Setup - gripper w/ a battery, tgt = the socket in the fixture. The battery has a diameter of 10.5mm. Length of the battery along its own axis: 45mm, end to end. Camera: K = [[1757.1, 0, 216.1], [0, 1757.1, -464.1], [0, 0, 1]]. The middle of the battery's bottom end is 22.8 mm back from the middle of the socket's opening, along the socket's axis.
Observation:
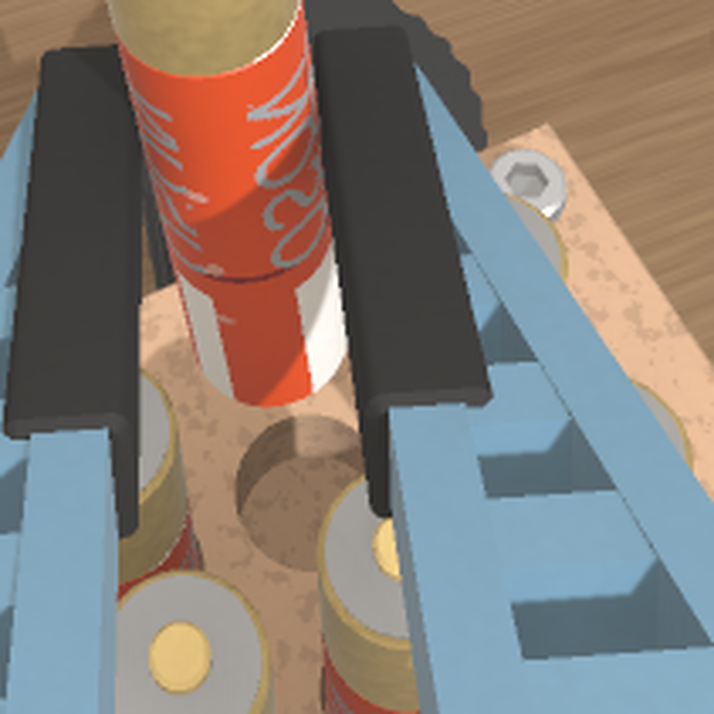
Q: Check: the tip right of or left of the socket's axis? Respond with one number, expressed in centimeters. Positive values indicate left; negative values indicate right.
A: 0.2
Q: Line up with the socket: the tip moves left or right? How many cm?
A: Right, 0.2 cm
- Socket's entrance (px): (310, 490)
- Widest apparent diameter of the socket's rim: 157 px
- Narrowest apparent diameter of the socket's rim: 151 px
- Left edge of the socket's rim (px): (234, 495)
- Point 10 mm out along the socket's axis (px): (306, 423)
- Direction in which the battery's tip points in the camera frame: [0.12, 0.80, 0.59]
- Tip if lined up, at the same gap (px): (299, 327)
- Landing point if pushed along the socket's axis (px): (284, 493)
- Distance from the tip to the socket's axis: 0.2 cm
